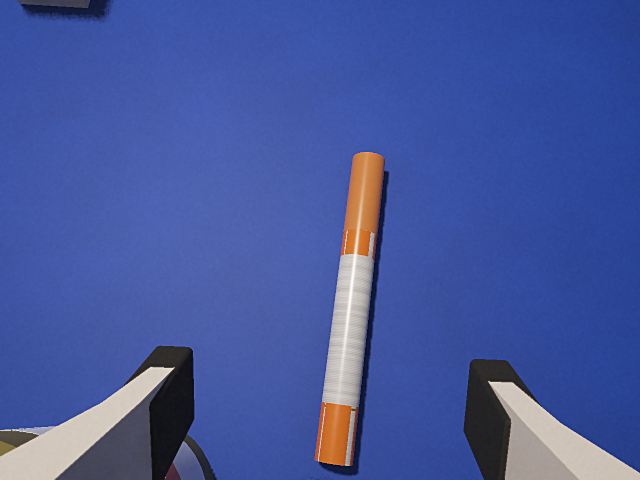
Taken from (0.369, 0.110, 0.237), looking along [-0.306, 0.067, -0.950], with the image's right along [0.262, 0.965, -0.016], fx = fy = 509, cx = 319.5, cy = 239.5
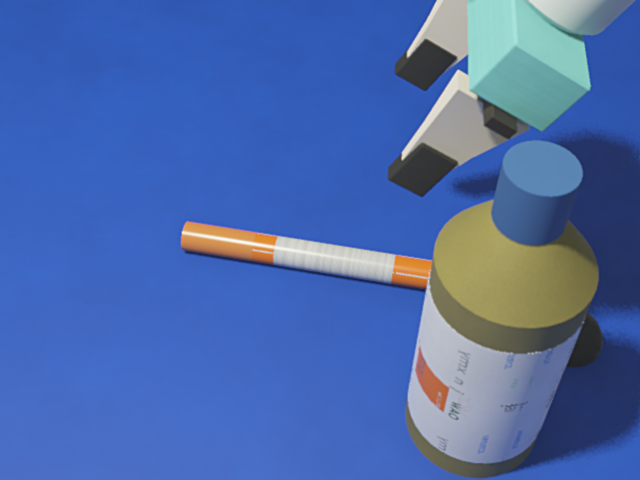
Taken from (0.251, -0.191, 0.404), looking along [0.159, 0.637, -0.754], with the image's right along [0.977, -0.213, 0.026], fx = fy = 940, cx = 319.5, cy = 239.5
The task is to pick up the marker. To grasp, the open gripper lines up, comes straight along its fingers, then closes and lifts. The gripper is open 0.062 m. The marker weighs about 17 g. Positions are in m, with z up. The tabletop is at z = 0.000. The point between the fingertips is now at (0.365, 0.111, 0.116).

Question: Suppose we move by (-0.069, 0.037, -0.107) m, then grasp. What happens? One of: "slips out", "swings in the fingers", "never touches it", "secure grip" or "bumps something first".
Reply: secure grip

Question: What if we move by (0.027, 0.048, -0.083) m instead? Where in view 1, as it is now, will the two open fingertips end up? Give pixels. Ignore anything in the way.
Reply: (387, 430) and (554, 438)

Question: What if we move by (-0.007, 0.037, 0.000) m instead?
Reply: (339, 312) and (602, 322)

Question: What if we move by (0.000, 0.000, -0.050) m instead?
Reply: (232, 391) and (426, 399)

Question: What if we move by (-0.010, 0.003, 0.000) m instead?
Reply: (197, 338) and (461, 349)

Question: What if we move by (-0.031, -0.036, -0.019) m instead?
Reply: (66, 311) and (287, 320)

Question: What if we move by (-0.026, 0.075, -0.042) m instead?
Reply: (431, 249) and (620, 256)

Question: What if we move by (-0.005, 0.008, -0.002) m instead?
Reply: (224, 356) and (487, 367)
